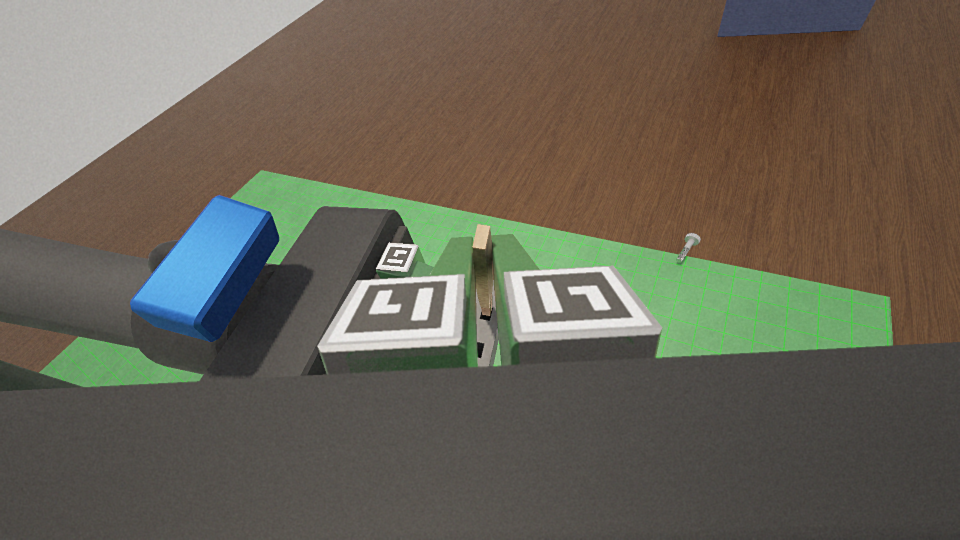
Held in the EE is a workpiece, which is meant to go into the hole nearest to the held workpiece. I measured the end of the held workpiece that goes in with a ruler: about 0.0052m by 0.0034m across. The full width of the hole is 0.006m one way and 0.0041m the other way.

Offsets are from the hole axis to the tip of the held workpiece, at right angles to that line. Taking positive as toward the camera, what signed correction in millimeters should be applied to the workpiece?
+1 mm

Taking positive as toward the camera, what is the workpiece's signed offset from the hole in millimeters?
-1 mm

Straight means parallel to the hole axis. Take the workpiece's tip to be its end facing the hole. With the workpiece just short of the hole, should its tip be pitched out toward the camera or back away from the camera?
Out toward the camera

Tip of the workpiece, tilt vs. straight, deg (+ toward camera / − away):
-14°

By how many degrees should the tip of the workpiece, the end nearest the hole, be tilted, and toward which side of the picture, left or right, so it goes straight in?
2° to the left

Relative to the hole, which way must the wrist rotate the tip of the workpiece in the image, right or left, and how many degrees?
Left, 2 degrees

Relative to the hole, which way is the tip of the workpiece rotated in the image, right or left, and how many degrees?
Right, 2 degrees

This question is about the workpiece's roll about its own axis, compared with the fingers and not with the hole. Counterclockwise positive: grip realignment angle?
+14°
